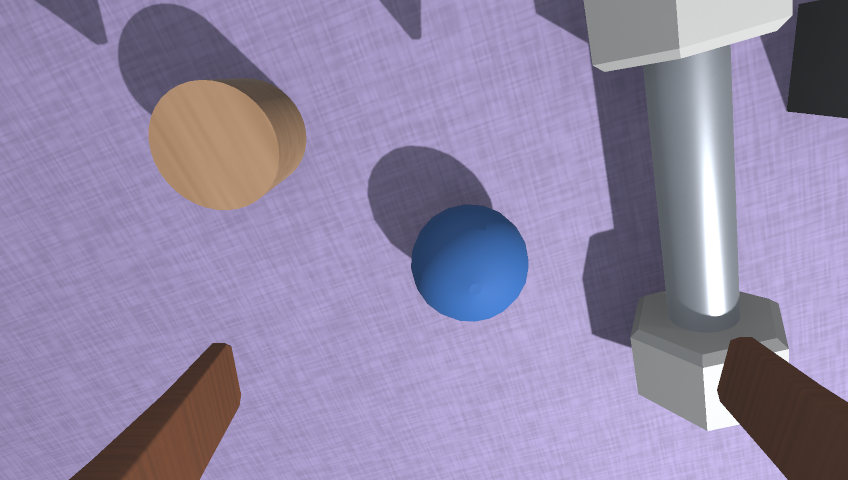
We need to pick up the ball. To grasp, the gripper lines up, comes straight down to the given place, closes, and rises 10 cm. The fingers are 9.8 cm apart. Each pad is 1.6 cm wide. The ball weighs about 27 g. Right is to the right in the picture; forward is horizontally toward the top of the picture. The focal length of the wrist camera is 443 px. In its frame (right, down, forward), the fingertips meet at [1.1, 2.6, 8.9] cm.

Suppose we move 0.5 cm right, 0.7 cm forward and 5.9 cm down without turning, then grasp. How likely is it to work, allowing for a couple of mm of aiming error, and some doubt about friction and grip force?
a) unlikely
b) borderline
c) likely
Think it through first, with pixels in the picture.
Open fingertips: [321, 237] and [628, 233]
Their height above the table: 4.5 cm
Way in: clear.
Between the pads: nothing. They close 0.4 cm short of it.
Answer: a

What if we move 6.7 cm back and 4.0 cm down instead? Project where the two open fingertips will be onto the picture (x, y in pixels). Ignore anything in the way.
[312, 460] and [601, 457]

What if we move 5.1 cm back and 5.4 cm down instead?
[318, 394] and [593, 391]

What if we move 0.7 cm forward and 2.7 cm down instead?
[274, 279] and [663, 274]

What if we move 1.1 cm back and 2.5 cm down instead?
[280, 347] and [654, 343]

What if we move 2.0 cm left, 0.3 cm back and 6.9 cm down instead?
[257, 253] and [538, 249]

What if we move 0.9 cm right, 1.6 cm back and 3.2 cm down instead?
[322, 346] and [670, 342]

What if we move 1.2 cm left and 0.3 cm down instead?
[186, 361] and [656, 356]

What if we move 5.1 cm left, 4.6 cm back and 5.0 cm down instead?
[167, 388] and [450, 385]
